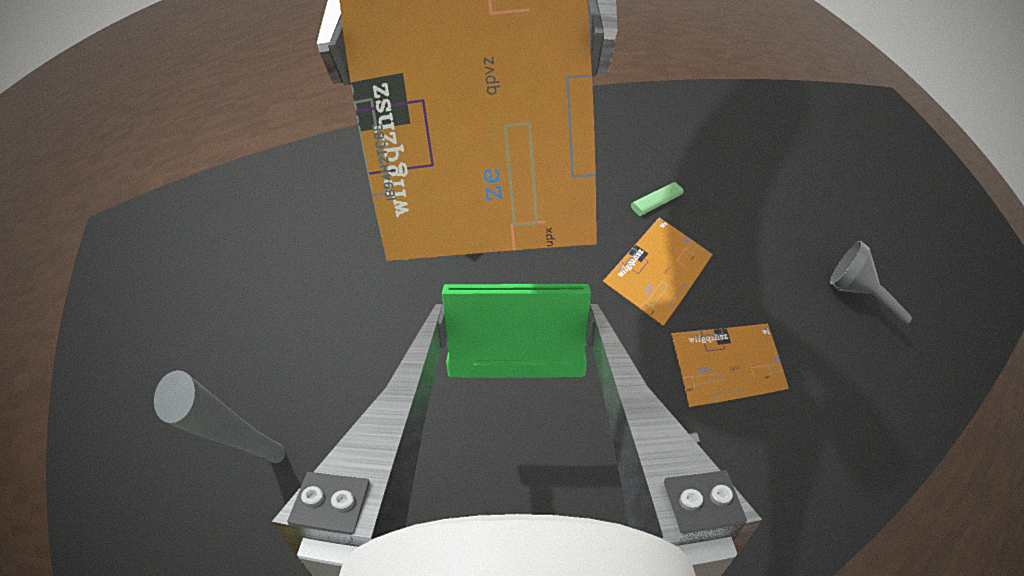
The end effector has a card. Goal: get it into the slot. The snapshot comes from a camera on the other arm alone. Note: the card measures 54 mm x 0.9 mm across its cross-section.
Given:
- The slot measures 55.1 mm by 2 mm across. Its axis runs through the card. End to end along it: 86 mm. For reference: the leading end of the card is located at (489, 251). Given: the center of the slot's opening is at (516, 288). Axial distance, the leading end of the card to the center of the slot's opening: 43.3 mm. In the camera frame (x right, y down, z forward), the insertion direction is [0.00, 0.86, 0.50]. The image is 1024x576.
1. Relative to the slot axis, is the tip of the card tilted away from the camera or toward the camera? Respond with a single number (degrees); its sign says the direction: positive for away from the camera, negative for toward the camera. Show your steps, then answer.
If it were straight, the card would be seen about 64° from end-on
It's seen about 64° from end-on
Its back end leans 64 - 64 = 0°
=> 0

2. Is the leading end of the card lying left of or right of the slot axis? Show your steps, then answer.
Tip at (489, 251), slot at (516, 288)
Gap along the axis ≈ 43.3 mm
Pushed straight in, it lands at (494, 379)
Its miss has a component of 23.1 px left
Scale that way ≈ 2.82 px/mm
Offset = 23.1 / 2.82 = 8.2 mm
=> left

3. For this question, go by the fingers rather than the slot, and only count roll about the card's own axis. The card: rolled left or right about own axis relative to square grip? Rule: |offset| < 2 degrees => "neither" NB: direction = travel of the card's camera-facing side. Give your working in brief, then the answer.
Across its tip, its midline runs from (392, 260) to (590, 244)
Square in the fingers, that would run from (392, 260) to (590, 244)
So it's rolled about 0°
=> neither

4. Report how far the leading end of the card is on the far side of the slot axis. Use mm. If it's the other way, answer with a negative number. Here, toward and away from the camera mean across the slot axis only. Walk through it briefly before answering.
Tip at (489, 251), slot at (516, 288)
Gap along the axis ≈ 43.3 mm
Pushed straight in, it lands at (494, 379)
Its miss has a component of 89.6 px toward the camera
Scale that way ≈ 1.66 px/mm
Offset = 89.6 / 1.66 = 54.0 mm
=> -54.0
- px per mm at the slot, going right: 2.5
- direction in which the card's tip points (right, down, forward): [0.09, 0.86, 0.50]
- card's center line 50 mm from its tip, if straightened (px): (483, 46)
